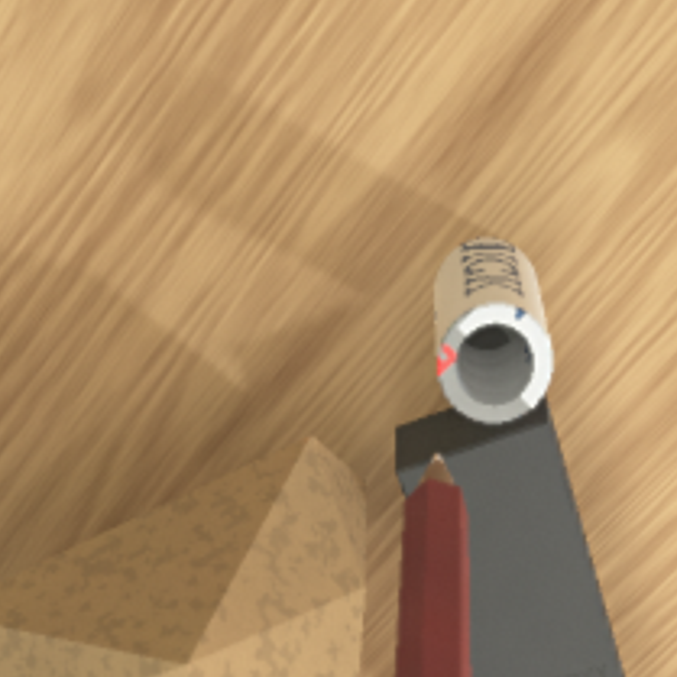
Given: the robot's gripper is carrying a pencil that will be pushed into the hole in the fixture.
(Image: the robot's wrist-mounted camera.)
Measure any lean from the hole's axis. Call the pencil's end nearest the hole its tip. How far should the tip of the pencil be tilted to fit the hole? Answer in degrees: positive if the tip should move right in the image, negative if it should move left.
-1.5°
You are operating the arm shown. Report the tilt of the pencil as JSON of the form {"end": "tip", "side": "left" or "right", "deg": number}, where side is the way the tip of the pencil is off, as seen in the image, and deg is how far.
{"end": "tip", "side": "right", "deg": 1.5}
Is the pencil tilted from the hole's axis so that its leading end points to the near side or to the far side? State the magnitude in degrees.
0.2° to the near side
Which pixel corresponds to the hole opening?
(494, 365)
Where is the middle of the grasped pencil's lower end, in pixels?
(437, 457)
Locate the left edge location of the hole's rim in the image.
(455, 369)
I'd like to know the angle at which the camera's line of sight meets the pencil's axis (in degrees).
22.2
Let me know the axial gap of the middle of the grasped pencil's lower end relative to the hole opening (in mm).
36
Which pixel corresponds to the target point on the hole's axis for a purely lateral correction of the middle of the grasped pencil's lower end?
(506, 455)
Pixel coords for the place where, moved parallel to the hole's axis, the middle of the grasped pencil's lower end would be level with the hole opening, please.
(433, 366)
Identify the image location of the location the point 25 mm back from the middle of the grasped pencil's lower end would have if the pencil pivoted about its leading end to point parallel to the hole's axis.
(440, 534)
